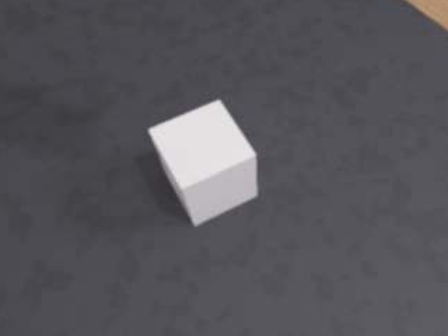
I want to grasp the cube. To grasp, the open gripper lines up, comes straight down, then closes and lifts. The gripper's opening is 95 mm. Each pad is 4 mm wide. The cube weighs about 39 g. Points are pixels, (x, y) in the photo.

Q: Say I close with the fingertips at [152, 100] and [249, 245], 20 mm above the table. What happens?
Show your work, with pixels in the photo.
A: Way in: clear.
The fingers overlap it by 15 mm from their tips.
Width at the pads: 34 mm
Once gripped, the pads press on it head-on.
Weight: about 39 g
Center of mass: [206, 165], 5 mm horizontally from the middle of where it's gripped
The pads can hold that.
Answer: It's held firmly, and lifts cleanly.
